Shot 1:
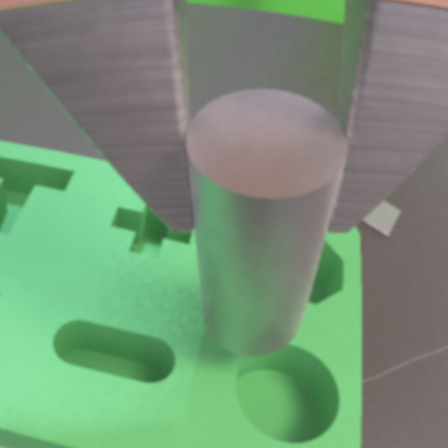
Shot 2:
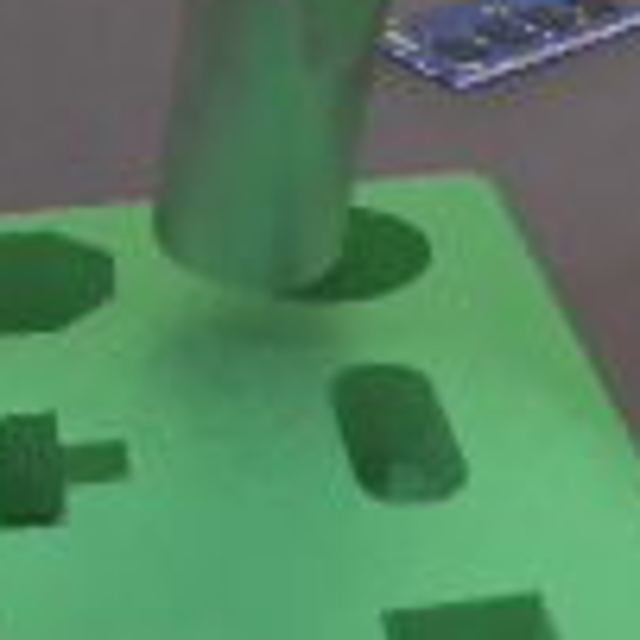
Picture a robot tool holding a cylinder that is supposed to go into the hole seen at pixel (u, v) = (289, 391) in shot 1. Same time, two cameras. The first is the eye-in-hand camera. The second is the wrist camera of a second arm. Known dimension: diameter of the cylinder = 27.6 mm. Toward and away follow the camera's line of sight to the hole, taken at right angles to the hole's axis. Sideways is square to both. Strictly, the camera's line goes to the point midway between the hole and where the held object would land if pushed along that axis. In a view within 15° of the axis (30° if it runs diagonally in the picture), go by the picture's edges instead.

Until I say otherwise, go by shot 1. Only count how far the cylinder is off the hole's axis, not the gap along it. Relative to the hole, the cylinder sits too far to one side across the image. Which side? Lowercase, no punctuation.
left

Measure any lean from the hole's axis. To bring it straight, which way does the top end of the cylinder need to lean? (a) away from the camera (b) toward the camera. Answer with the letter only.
a

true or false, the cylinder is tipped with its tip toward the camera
false

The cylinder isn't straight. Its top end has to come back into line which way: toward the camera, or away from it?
away

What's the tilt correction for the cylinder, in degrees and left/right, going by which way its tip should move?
8° left

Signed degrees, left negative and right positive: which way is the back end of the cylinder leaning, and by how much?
-8°

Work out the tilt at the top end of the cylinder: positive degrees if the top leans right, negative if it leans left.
-8°

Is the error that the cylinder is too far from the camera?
Yes
